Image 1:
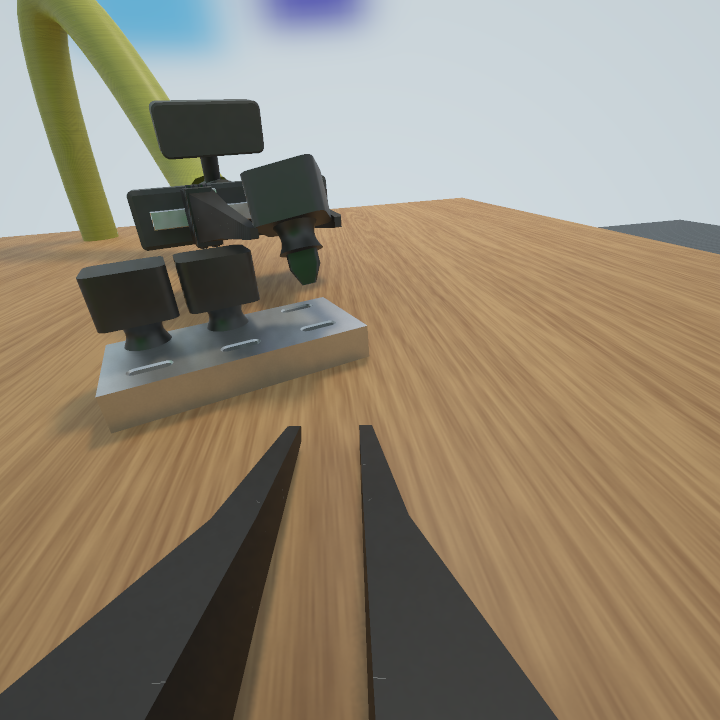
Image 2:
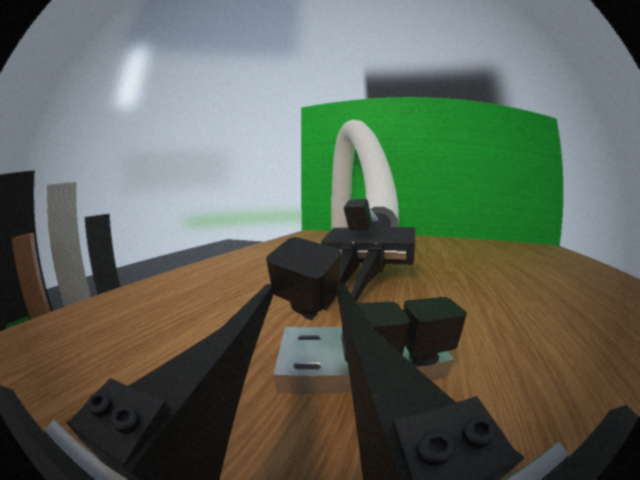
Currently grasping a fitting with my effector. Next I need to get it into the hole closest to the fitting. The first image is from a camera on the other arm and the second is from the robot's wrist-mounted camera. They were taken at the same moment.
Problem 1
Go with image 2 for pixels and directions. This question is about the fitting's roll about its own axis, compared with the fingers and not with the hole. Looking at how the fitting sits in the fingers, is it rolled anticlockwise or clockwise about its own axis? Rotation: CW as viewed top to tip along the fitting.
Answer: clockwise
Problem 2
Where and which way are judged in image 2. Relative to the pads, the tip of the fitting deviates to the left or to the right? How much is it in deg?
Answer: 0 deg
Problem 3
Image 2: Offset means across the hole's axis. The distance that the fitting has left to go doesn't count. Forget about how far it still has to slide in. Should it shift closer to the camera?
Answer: No
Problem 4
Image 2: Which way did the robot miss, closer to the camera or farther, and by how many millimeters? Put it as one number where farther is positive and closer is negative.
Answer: -5.6 mm
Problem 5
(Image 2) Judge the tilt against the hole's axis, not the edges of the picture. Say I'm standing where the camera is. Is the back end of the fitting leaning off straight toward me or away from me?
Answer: Toward
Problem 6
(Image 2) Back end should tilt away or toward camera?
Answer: away
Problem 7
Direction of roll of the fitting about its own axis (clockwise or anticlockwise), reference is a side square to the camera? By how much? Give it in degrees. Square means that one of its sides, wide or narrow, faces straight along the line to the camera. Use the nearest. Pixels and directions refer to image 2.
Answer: 34 deg clockwise
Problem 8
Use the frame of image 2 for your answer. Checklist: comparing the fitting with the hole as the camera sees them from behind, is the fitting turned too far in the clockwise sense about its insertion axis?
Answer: Yes
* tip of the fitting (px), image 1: [309, 283]
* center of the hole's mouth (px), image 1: [318, 325]
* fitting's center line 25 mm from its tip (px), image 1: [296, 232]
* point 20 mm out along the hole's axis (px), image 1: [313, 286]
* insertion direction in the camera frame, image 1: [0.07, 0.89, 0.44]
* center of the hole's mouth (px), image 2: [309, 337]
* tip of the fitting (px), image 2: [307, 318]
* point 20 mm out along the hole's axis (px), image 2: [308, 314]
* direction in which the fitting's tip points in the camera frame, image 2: [0.01, 0.85, 0.53]
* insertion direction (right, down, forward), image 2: [0.01, 0.98, 0.18]
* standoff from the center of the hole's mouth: 20.0 mm
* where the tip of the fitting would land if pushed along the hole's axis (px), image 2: [308, 341]
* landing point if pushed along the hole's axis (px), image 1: [314, 322]
